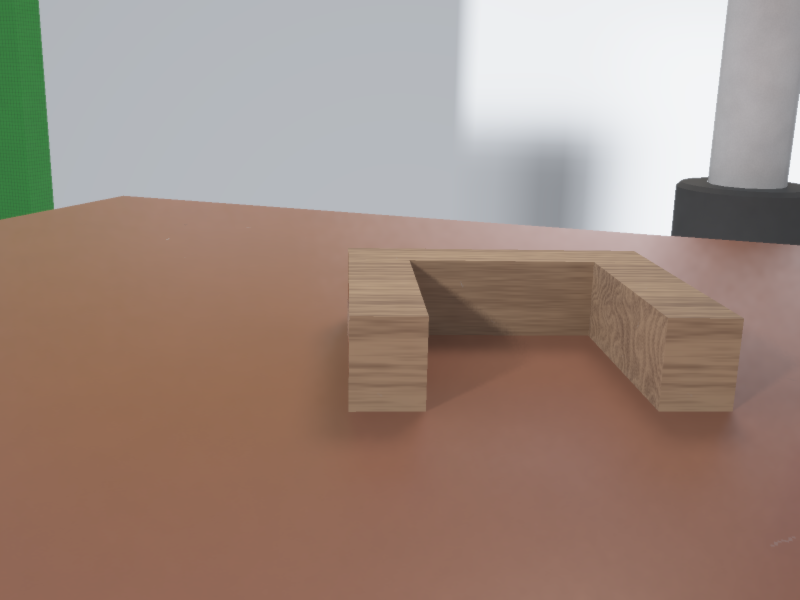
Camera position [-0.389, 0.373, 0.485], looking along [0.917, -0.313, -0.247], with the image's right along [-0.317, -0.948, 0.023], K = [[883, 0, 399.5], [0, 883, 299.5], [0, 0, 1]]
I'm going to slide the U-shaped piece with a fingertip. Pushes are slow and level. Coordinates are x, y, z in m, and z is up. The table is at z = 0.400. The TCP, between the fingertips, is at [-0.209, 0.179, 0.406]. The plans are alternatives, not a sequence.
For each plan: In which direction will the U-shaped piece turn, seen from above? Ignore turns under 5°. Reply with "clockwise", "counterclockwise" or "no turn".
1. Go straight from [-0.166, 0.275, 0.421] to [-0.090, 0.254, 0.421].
clockwise
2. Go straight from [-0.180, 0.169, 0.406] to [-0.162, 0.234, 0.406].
clockwise
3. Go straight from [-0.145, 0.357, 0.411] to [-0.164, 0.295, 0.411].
counterclockwise
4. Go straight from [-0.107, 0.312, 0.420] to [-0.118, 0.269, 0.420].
clockwise
